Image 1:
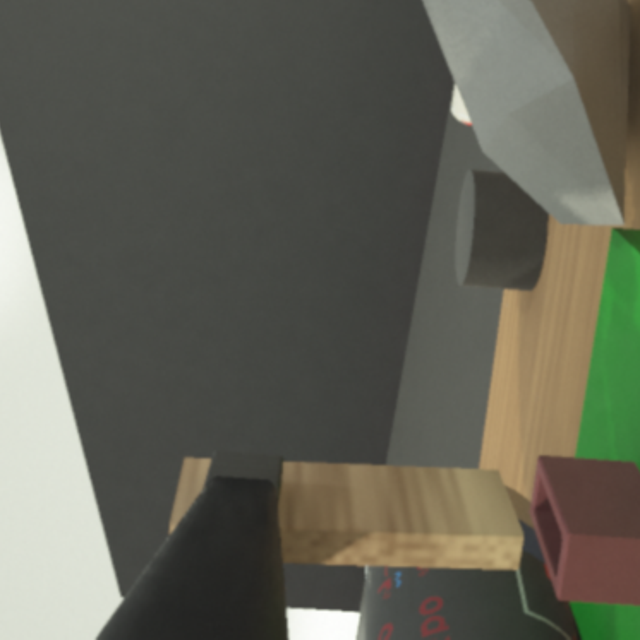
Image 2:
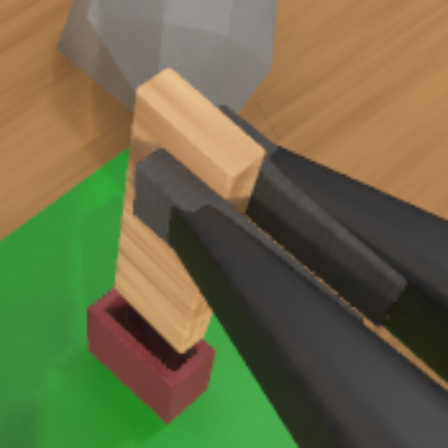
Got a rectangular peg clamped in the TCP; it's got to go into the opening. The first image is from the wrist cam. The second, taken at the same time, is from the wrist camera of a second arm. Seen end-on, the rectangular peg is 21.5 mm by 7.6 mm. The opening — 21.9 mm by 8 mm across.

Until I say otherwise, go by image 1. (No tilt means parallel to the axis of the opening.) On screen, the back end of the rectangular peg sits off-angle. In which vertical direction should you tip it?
Up

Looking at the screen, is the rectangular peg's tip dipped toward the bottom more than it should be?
No

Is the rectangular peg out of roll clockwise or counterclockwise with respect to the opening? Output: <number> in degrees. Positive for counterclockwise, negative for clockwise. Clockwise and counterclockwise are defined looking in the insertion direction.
-2

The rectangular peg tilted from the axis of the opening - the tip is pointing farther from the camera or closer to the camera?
farther

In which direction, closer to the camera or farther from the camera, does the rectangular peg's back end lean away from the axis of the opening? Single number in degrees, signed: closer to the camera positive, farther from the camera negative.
3
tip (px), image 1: [507, 517]
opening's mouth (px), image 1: [546, 522]
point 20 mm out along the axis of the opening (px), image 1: [442, 515]
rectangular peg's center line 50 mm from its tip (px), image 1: [239, 508]
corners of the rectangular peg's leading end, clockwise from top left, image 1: [497, 468], [523, 535], [517, 571], [492, 501]
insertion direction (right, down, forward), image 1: [1.00, 0.08, 0.03]
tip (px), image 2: [159, 310]
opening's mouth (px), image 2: [150, 328]
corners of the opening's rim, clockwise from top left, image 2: [103, 308], [129, 287], [199, 349], [173, 371]
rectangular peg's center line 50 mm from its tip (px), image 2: [190, 166]
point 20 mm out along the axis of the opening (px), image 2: [155, 279]
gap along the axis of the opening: 7.8 mm
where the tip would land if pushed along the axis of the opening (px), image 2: [157, 328]
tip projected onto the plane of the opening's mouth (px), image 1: [548, 519]
